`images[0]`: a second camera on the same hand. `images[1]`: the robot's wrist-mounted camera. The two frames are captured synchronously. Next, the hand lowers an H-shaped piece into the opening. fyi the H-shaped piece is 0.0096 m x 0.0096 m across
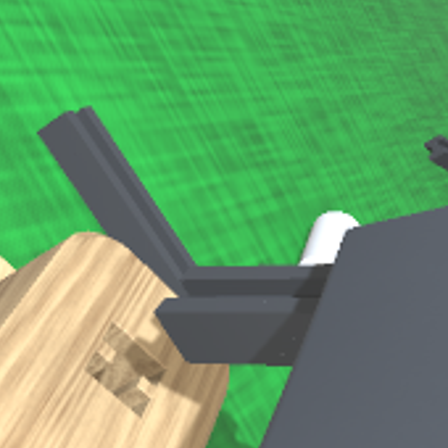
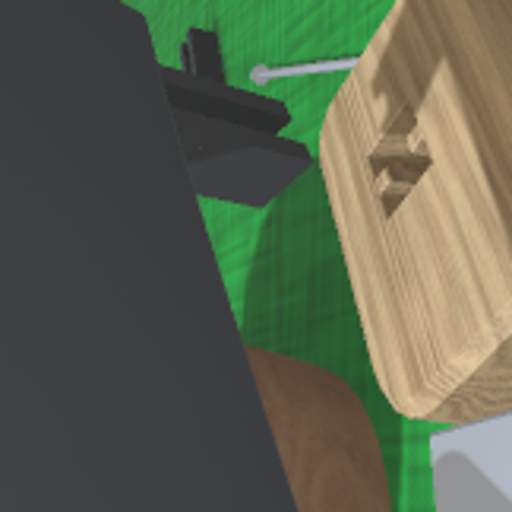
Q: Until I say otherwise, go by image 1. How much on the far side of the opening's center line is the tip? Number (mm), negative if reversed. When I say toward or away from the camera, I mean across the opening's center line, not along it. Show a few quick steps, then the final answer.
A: Image 1: tip at (186, 314), opening at (128, 369)
Image 2: tip at (274, 155), opening at (396, 159)
Let g be the gap along the axis, d the offset away from image 1's camera, and s the offset downward in image 1
s ≈ -3.0 mm
In image 1 it looks 10.3 mm out along the axis: 0.74 g + 0.67 d + 0.01 s = 10.3
In image 2 it looks 2.6 mm across the axis (down is positive): -0.91 d - 0.41 s = 2.6
Solving: g = 15.3 mm, d = -1.5 mm
Final answer: -1.5

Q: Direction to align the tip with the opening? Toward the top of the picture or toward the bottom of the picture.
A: down

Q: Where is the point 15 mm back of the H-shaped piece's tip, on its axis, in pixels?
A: (274, 315)

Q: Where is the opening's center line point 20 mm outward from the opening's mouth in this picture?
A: (227, 316)

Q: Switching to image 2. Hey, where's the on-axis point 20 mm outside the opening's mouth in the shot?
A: (249, 128)

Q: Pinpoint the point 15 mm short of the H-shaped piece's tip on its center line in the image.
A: (187, 133)

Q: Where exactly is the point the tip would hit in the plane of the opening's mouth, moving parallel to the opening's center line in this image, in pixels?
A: (384, 177)

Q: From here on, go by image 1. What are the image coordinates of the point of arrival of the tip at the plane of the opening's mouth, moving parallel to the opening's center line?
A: (111, 355)
